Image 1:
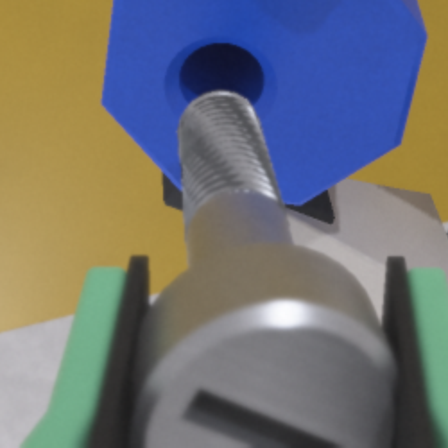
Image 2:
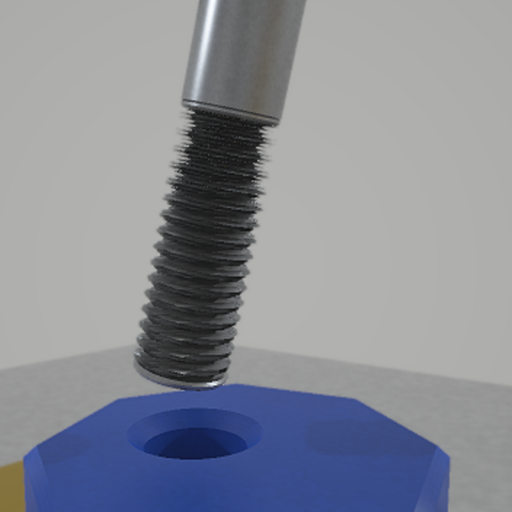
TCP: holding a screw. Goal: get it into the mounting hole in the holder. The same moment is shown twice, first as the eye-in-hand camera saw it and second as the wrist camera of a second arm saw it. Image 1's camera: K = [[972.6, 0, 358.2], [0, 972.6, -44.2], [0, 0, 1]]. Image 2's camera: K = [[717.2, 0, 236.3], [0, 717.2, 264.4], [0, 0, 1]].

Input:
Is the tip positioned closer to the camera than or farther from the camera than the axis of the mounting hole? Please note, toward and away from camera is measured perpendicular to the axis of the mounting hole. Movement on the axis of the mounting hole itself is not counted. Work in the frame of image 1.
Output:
Farther
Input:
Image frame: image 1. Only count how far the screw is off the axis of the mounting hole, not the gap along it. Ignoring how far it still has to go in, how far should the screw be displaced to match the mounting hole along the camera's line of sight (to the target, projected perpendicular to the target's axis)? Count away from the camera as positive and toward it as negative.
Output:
-2.2 mm
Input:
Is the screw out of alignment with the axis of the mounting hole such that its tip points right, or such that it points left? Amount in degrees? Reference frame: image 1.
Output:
6.7 degrees left
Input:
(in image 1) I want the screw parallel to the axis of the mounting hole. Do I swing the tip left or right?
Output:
Right
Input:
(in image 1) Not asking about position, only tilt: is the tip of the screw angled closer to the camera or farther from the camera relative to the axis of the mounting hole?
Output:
Farther
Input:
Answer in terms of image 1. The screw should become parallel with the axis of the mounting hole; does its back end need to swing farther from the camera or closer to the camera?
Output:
Farther
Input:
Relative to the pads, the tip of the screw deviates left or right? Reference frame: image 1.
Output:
Left
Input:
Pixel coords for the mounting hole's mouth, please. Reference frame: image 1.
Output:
(220, 87)
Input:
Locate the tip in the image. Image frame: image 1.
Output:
(218, 127)
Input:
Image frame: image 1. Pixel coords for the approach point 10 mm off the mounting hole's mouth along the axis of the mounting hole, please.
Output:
(216, 122)
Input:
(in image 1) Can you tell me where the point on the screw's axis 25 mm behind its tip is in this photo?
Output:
(233, 209)
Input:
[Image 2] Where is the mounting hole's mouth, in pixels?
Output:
(195, 431)
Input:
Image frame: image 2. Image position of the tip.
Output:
(179, 372)
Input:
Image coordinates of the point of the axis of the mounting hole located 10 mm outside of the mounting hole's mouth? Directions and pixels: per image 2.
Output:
(194, 353)
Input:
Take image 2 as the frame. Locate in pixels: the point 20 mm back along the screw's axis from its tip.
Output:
(211, 212)
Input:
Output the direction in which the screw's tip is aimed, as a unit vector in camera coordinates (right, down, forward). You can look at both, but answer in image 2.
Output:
[-0.20, 0.96, 0.18]
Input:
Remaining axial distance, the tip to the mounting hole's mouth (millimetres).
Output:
7.9 mm
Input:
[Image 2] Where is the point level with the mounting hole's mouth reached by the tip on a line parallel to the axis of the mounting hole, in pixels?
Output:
(180, 435)
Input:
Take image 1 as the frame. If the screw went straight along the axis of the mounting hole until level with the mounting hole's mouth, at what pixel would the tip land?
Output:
(222, 99)
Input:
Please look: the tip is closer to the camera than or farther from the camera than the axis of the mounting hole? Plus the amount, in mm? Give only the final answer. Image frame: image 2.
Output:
1.2 mm closer
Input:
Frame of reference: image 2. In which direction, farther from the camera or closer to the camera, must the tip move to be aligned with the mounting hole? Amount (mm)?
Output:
1.2 mm farther
